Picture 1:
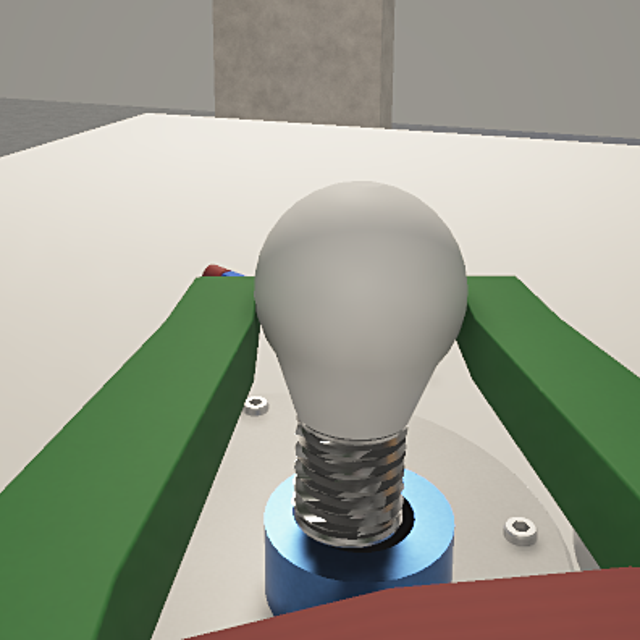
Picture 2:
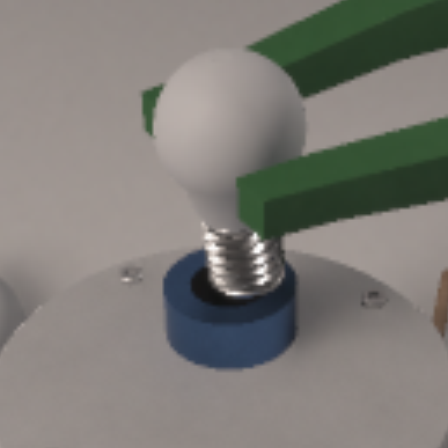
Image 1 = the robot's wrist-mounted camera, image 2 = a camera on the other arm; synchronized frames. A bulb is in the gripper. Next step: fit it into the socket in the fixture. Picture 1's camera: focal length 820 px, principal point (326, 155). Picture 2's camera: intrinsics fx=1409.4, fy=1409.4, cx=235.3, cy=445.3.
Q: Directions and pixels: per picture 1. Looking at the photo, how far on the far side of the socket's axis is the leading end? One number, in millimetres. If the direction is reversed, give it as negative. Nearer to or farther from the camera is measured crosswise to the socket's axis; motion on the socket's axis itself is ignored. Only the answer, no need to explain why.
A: -3

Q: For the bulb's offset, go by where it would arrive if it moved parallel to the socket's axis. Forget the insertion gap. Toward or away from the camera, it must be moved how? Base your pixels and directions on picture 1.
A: Away from the camera

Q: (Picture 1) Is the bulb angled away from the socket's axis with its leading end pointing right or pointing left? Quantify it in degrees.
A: left, 2 deg

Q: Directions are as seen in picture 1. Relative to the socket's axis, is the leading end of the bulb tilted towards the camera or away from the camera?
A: towards

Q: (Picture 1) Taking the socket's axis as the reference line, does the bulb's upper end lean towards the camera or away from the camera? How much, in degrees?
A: away, 4 deg

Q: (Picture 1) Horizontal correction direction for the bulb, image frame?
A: right
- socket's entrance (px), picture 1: (359, 514)
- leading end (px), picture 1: (346, 516)
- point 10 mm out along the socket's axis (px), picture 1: (360, 456)
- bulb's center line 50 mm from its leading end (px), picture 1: (366, 192)
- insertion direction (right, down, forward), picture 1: [-0.01, 0.98, 0.22]
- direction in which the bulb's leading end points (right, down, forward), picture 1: [-0.05, 0.99, 0.16]
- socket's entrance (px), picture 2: (229, 283)
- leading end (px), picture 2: (247, 275)
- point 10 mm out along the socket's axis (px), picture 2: (228, 245)
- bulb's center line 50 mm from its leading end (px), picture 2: (222, 63)
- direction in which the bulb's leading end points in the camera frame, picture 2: [0.10, 0.74, 0.67]
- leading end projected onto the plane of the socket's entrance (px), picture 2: (247, 283)
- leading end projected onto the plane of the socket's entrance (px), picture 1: (346, 528)

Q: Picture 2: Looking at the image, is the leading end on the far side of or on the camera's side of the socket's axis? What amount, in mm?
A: 0 mm

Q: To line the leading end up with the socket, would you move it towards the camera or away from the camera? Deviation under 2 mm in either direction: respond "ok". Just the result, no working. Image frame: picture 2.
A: ok
